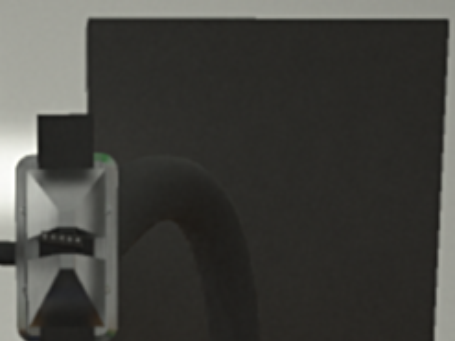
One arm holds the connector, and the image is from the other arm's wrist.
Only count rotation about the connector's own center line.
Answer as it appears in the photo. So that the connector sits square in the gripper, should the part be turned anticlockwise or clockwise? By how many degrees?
8.4° anticlockwise

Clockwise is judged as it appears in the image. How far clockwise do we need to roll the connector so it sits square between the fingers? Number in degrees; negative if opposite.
-8.4

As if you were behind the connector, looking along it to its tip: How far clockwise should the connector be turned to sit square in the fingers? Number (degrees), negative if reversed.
8.4
